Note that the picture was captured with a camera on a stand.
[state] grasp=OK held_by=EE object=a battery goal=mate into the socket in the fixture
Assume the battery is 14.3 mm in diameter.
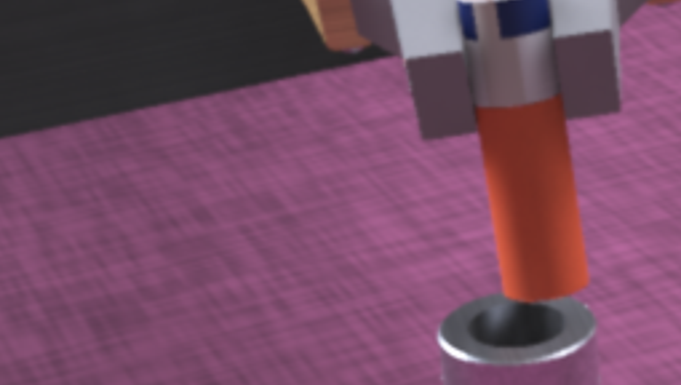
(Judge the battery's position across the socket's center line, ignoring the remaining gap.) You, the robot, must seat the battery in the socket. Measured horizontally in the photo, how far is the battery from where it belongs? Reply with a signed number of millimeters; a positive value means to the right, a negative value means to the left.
+5.4 mm
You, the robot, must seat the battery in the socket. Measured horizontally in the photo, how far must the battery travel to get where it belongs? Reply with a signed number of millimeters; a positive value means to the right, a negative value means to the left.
-5.4 mm
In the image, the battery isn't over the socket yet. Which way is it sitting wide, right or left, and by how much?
Right, 5.4 mm
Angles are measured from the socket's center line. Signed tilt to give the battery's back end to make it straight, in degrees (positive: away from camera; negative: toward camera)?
-9.0°
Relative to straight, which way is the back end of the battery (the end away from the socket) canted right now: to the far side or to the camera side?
Far side
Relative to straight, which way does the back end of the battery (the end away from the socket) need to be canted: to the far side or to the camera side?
Camera side
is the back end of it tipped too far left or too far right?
left
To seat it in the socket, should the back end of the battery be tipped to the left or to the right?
right
